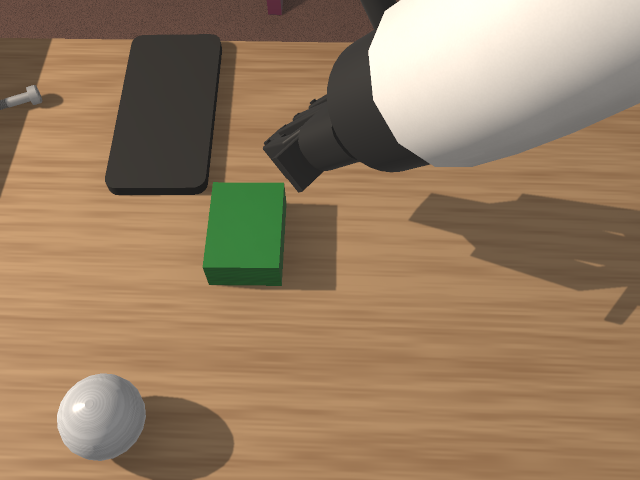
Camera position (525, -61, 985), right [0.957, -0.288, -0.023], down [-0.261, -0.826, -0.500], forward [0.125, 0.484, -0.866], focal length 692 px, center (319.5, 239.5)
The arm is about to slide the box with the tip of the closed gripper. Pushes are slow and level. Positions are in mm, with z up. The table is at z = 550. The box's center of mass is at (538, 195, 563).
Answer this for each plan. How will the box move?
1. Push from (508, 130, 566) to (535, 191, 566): It slides along with almost no turn.
